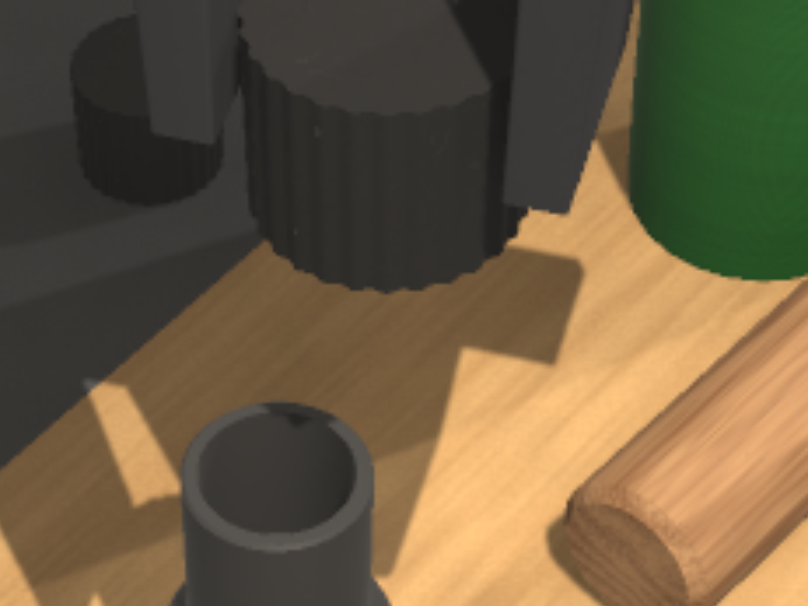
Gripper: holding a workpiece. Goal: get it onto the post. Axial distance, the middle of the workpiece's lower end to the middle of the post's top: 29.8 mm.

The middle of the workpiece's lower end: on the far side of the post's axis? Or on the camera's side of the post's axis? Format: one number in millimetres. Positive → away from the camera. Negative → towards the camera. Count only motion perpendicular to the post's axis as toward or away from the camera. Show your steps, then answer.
Leading end at (388, 190), post at (276, 472)
Gap along the axis ≈ 29.8 mm
Pushed straight on, it lands at (380, 436)
Its miss has a component of 36.0 px away from the camera
Scale that way ≈ 8.41 px/mm
Offset = 36.0 / 8.41 = 4.3 mm
=> 4.3
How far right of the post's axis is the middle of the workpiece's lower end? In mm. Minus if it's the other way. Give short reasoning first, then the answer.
Leading end at (388, 190), post at (276, 472)
Gap along the axis ≈ 29.8 mm
Pushed straight on, it lands at (380, 436)
Its miss has a component of 103.8 px right
Scale that way ≈ 11.03 px/mm
Offset = 103.8 / 11.03 = 9.4 mm
=> 9.4
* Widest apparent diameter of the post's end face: 195 px
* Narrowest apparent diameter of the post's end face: 148 px
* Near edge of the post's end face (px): (275, 548)
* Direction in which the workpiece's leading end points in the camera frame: [0.04, 0.54, 0.84]
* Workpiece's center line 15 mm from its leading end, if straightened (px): (393, 42)
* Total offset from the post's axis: 10.3 mm
